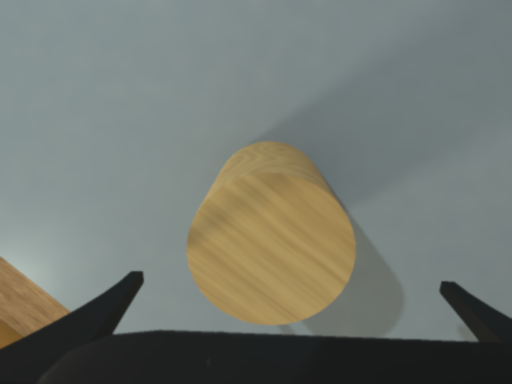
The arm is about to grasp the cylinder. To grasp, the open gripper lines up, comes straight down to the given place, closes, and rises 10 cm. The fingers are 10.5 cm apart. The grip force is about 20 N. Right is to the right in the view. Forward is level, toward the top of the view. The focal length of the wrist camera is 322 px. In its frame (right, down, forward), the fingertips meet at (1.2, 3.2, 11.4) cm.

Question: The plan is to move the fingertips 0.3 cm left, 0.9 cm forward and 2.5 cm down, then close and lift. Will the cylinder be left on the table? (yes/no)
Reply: no

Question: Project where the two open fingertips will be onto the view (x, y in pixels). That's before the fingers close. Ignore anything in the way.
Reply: (154, 224) and (405, 232)

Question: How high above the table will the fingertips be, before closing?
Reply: 5.5 cm
